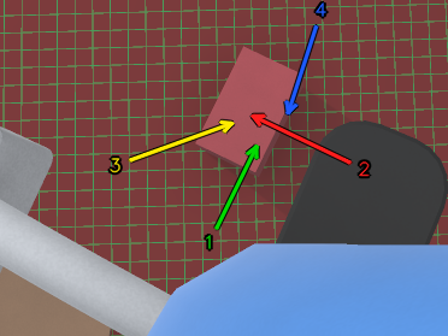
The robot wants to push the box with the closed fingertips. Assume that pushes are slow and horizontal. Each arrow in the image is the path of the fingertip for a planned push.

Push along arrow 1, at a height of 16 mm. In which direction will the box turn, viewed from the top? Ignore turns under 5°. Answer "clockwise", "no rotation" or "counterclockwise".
counterclockwise
